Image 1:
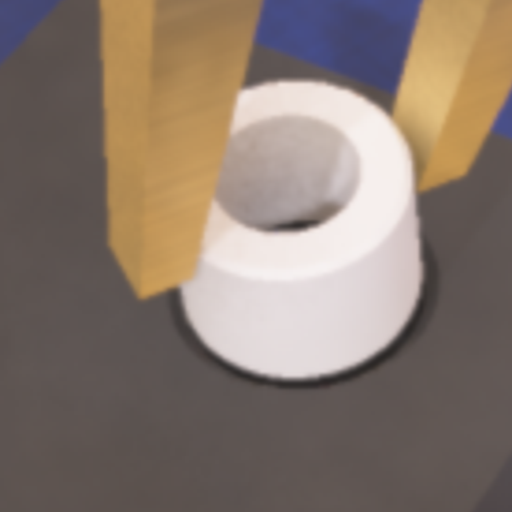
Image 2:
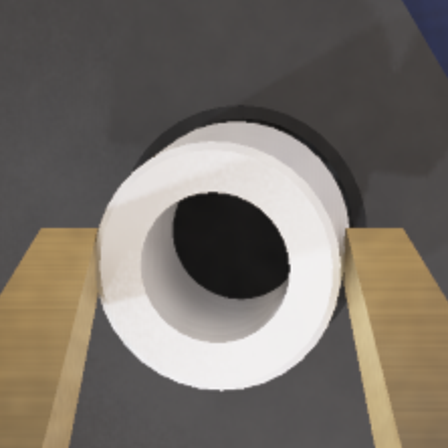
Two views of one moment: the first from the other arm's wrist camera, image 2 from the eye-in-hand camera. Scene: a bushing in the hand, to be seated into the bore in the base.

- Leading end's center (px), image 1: x=301, y=277
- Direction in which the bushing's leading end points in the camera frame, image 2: [0.15, -0.01, 0.99]
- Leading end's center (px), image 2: x=238, y=232
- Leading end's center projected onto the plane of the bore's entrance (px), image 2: x=239, y=230
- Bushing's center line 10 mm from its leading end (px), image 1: x=292, y=218
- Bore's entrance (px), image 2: x=240, y=231
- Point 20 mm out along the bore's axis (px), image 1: x=289, y=149
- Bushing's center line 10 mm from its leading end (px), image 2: x=225, y=251

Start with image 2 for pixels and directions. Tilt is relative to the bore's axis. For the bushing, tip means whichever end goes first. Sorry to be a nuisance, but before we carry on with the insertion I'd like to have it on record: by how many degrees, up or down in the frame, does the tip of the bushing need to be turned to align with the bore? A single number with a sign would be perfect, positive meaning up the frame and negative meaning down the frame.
-4°

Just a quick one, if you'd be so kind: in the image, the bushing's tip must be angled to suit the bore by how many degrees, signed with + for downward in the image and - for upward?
+4°
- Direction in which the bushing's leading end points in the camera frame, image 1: [0.05, 0.57, 0.82]
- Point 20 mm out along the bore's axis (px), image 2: x=225, y=258
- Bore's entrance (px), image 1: x=304, y=285

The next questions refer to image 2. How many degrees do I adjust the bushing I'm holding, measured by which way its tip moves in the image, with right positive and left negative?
-3°

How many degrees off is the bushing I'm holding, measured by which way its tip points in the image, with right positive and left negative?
3°
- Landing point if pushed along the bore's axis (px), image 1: x=302, y=285
